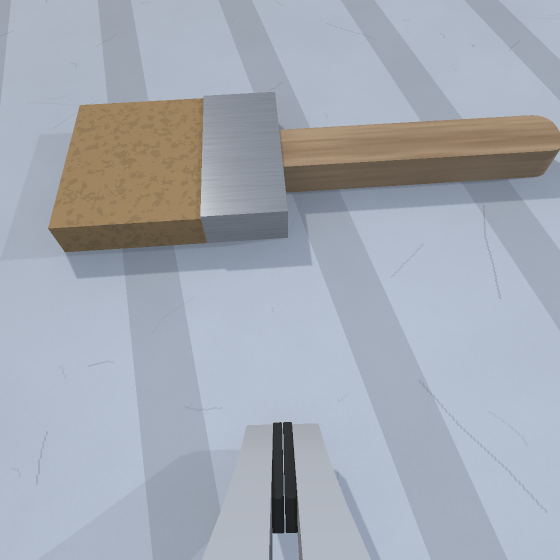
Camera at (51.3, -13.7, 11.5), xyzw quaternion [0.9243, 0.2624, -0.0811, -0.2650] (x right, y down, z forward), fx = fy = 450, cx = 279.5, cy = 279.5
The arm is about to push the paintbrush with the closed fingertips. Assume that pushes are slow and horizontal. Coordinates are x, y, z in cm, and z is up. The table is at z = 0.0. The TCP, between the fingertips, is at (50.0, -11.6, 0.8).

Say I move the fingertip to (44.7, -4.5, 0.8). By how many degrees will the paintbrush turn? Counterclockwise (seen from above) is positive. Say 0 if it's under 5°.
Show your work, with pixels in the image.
The push goes from (282, 436) to (260, 167).
In the image, it goes mostly up.
The center of mass is at (261, 161).
The push's line passes through the center of mass.
Pushing up, through the center of mass, slides it with almost no turn.
Answer: 0

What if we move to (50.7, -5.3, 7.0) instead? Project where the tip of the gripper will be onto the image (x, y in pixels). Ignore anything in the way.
(506, 55)

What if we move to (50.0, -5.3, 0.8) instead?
(394, 249)
